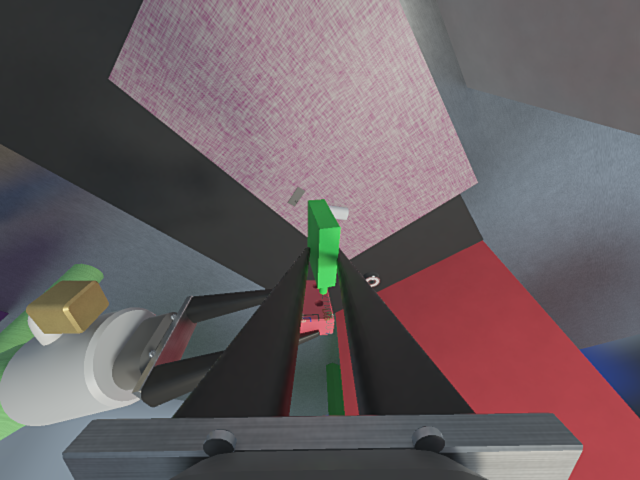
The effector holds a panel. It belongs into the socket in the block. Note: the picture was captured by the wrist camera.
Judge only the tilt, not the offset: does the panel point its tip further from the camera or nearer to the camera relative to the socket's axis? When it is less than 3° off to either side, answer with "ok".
Further

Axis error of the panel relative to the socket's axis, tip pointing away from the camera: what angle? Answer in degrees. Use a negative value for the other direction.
7

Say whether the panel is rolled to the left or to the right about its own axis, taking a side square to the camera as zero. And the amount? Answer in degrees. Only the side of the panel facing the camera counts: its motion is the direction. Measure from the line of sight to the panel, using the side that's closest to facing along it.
15° right

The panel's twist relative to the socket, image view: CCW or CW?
CCW

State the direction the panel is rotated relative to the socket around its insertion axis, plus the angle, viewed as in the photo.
counterclockwise, 7°

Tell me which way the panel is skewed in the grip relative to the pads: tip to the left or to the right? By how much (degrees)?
2° left

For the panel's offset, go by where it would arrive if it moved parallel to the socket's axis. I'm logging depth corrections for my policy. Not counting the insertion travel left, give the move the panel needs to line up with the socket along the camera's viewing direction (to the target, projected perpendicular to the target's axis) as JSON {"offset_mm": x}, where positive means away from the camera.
{"offset_mm": 4}

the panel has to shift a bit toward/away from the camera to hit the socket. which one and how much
away, 4 mm

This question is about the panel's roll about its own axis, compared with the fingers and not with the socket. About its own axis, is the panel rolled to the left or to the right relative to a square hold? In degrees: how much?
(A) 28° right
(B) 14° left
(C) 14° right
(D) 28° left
C

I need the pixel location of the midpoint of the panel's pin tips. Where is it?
[319, 281]

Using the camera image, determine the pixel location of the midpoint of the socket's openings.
[317, 294]

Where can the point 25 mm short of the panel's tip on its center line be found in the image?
[320, 256]

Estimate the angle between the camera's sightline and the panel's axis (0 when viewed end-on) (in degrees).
43

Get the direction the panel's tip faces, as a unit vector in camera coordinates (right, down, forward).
[-0.04, 0.80, 0.60]

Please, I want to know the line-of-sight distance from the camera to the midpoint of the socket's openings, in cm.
18.8 cm

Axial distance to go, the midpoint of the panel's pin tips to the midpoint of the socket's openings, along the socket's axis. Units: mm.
16 mm

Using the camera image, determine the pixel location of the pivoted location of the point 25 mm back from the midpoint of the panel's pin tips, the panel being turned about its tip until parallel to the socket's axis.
[321, 254]

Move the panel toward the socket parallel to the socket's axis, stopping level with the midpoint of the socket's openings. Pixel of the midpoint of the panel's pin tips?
[318, 297]
